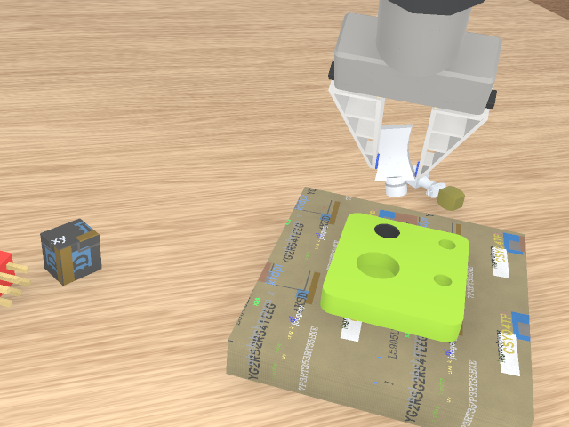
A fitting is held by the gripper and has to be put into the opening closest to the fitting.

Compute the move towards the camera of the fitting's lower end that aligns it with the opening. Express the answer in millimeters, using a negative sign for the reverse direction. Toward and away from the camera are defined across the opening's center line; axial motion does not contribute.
14
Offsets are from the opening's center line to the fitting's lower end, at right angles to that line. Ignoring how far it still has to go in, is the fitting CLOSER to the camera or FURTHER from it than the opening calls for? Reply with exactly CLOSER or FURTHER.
FURTHER
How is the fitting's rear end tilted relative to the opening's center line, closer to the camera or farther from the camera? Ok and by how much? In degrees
farther, 11°
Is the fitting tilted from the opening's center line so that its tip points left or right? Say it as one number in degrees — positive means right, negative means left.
15
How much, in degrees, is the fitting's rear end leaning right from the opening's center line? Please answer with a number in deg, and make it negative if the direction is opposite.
-15
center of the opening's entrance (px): (387, 230)
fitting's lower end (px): (396, 193)
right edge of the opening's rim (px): (398, 233)
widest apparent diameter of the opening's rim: 24 px
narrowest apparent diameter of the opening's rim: 13 px
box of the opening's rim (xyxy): [375, 224, 398, 237]
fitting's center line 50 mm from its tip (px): (391, 129)
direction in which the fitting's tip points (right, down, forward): [0.13, 0.93, 0.33]
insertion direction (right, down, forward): [-0.09, 0.83, 0.54]
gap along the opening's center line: 26 mm
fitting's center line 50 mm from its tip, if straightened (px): (409, 134)
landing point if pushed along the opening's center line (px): (390, 221)
